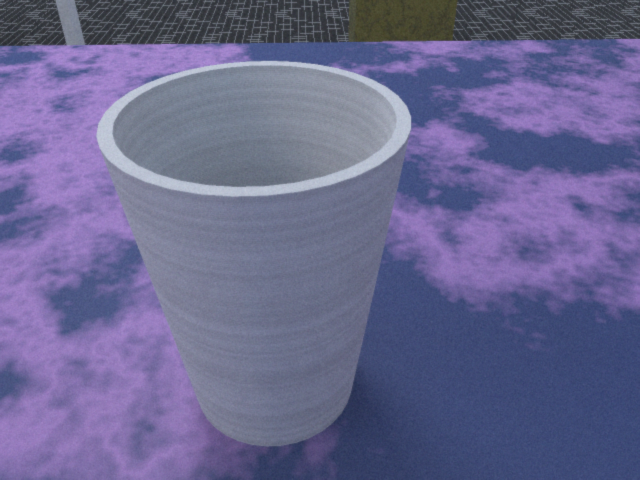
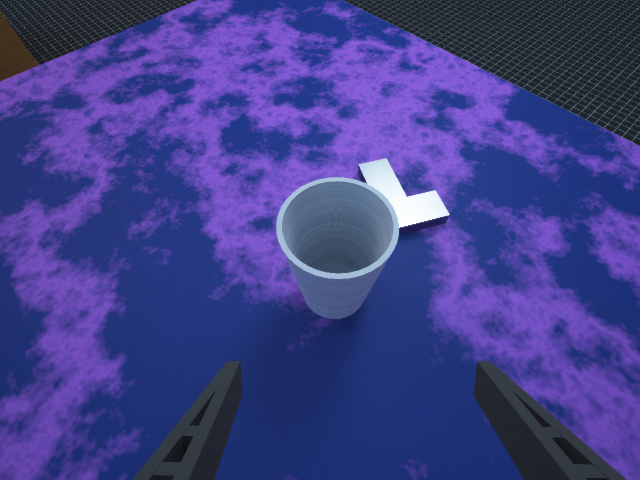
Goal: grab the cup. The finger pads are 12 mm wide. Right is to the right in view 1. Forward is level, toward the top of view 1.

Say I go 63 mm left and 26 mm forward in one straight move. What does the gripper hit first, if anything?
Nothing
